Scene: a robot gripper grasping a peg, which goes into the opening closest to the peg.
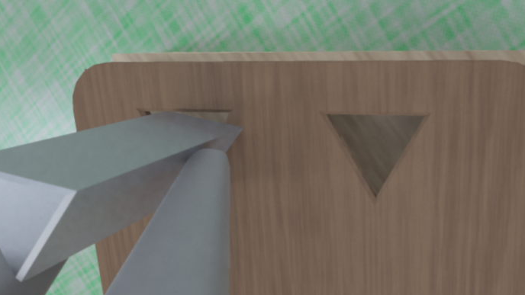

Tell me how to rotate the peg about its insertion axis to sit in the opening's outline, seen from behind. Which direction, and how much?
Counterclockwise, 10.4 degrees
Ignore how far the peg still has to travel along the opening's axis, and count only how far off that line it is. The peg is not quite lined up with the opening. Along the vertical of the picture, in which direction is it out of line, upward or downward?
Downward
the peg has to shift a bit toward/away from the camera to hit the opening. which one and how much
away, 5.3 mm
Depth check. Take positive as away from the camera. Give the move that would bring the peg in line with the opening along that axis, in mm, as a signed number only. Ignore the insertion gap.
+5.3
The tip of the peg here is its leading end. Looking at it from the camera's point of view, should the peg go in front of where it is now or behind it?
behind
